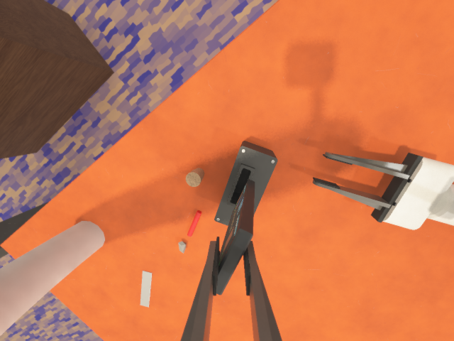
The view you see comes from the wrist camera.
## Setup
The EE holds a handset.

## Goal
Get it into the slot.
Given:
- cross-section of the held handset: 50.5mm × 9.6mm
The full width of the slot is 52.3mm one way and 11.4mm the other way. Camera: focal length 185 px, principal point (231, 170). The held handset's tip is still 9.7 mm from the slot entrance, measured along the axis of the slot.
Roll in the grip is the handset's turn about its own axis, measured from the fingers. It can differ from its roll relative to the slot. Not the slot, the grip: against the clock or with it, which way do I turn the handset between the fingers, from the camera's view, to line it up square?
against

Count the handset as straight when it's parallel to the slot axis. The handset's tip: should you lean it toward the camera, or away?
toward

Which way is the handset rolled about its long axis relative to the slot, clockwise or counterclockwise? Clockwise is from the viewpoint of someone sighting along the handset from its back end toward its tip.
Clockwise

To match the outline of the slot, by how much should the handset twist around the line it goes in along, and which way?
Anticlockwise, 4°.

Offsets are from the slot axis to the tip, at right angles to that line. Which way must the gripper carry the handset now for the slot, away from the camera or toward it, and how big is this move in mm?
Toward the camera, 9.1 mm.

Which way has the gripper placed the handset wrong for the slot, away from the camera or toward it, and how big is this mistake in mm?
Away from the camera, 9.1 mm.

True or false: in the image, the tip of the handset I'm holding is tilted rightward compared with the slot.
True

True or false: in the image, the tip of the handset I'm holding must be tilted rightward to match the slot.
False
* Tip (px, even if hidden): (243, 197)
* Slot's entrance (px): (240, 187)
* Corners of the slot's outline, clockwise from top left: (242, 167), (251, 171), (237, 205), (229, 202)
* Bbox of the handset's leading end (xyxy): [233, 179, 254, 213]
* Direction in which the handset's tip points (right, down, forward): [0.13, -0.20, 0.97]
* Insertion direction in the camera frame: [0.11, -0.28, 0.95]
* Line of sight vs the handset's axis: 20°
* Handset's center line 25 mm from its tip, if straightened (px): (242, 206)
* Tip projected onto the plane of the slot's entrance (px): (243, 194)
